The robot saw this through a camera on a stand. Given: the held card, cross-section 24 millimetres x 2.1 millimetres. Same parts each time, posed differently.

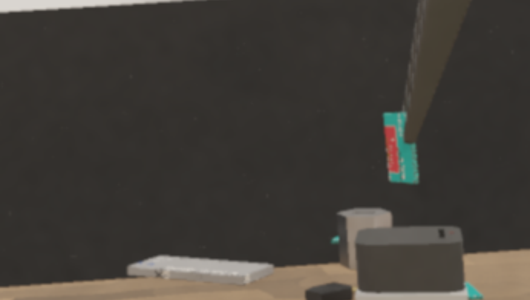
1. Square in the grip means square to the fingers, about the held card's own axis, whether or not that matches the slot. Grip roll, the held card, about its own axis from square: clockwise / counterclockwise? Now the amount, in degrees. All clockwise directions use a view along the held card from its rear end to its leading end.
Counterclockwise, 25°
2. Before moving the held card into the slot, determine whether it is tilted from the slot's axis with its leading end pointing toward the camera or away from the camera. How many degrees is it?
Toward, 3°
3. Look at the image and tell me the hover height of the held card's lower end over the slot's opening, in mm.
26.0 mm

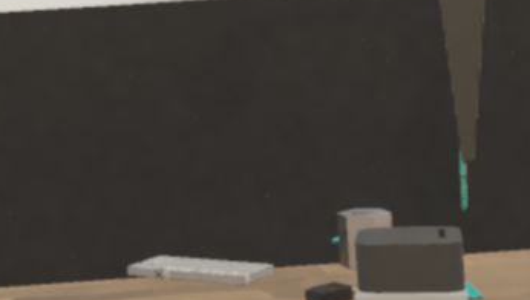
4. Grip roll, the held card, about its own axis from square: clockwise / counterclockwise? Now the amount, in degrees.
0°
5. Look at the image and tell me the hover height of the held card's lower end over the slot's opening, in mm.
11.7 mm

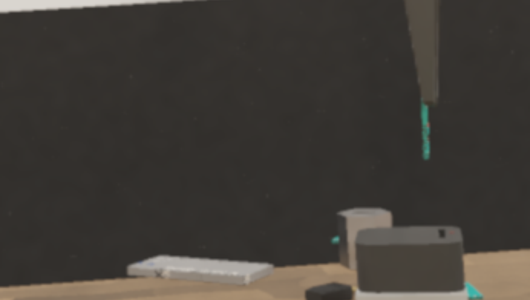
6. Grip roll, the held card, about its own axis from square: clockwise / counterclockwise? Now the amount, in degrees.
Counterclockwise, 2°
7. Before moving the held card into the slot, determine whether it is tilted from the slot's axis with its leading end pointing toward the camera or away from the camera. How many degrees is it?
Away, 10°
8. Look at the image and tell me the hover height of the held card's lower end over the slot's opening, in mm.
38.8 mm

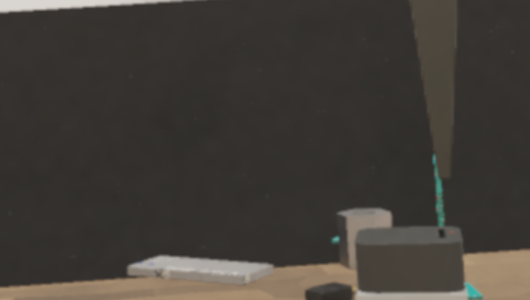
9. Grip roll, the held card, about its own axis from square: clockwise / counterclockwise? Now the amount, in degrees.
0°
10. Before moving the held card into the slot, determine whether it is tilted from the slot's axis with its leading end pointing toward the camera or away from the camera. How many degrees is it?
0°
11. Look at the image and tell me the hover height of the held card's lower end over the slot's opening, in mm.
5.1 mm

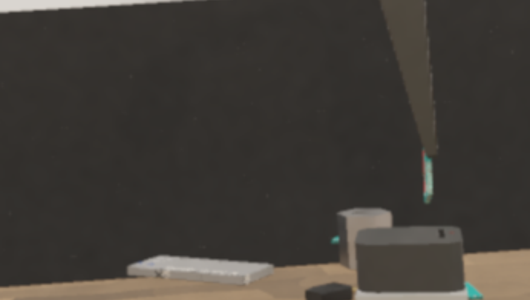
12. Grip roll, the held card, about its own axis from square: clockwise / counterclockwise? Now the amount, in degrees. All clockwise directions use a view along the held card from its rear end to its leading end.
Counterclockwise, 5°
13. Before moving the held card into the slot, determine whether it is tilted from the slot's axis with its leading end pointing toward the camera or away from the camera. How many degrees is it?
Toward, 19°
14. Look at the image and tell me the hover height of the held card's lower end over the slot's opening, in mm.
14.5 mm

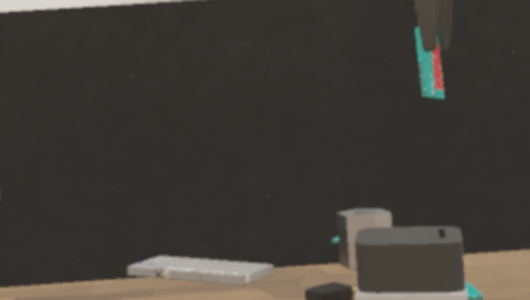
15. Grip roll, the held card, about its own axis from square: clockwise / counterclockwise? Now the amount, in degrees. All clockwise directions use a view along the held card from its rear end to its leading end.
Clockwise, 4°
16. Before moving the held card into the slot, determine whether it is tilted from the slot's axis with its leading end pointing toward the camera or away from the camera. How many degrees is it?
Toward, 8°
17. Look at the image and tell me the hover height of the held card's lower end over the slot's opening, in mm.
63.9 mm

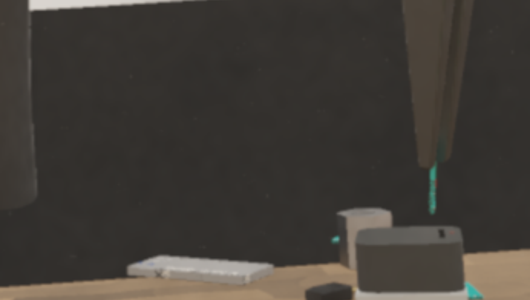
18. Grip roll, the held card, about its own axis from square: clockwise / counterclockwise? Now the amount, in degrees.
Counterclockwise, 20°
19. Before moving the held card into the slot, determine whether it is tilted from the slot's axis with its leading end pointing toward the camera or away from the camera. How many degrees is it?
Away, 8°
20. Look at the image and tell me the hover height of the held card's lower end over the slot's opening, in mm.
12.8 mm

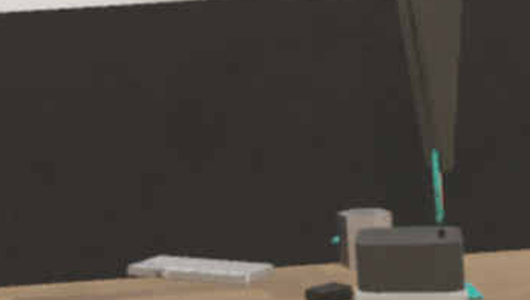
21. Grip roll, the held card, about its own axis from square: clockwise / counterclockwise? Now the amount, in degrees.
Clockwise, 18°
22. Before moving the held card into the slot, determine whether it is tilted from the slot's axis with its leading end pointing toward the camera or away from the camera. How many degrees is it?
0°
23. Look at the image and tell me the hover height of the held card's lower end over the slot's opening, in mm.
6.2 mm
